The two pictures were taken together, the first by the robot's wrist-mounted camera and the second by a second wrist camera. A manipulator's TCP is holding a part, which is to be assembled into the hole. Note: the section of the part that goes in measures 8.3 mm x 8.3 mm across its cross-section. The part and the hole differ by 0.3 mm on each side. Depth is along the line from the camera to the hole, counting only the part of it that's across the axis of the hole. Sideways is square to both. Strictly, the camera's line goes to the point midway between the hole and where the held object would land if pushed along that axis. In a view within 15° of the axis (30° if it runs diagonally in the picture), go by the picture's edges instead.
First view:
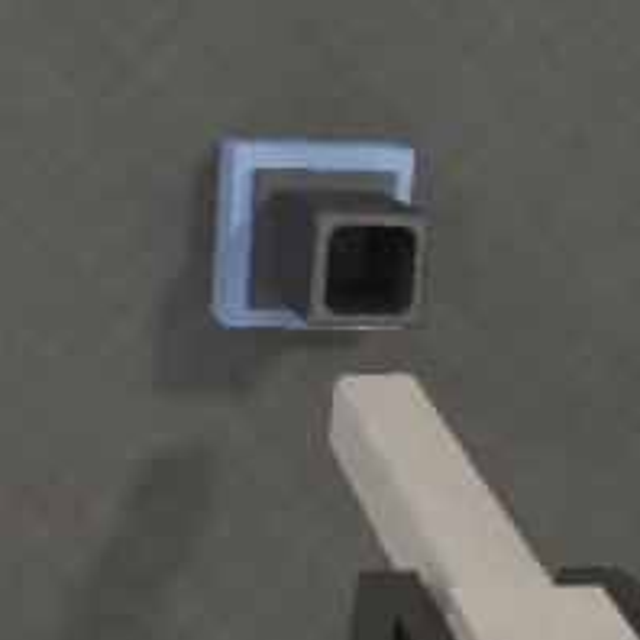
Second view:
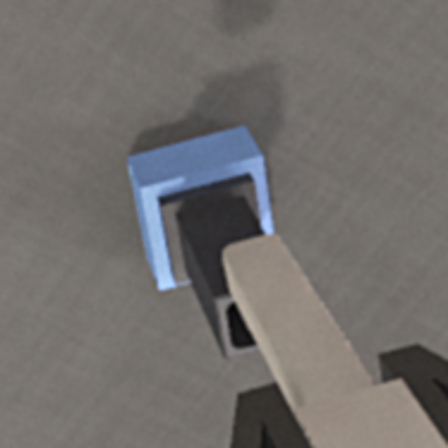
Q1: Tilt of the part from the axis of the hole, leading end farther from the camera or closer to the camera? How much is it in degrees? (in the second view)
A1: 10° farther
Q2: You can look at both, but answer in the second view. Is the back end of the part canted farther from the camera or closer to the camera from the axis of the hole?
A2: Closer
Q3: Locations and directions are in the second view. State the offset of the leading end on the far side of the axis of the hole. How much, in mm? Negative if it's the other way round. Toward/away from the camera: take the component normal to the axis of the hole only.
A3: -12.9
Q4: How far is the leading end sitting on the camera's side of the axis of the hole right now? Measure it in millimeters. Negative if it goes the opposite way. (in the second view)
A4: 12.9
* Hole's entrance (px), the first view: (370, 270)
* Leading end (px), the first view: (373, 414)
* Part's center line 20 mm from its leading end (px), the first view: (421, 495)
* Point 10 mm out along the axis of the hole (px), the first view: (391, 283)
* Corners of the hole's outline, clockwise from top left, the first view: (328, 224), (418, 226), (411, 316), (322, 314)
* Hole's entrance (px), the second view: (257, 320)
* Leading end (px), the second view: (255, 266)
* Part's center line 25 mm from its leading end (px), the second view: (299, 340)
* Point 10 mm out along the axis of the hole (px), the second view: (276, 359)
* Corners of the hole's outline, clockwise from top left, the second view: (224, 303), (283, 288), (290, 336), (232, 351)
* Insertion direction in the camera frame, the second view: [-0.13, -0.58, 0.80]
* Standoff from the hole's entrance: 5.5 mm
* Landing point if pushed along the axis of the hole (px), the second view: (244, 245)
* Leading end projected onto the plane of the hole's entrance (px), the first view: (362, 403)
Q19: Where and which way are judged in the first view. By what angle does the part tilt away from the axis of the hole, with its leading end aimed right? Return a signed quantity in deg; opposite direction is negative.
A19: -1
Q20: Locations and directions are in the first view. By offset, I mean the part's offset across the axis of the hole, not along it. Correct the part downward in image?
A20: No
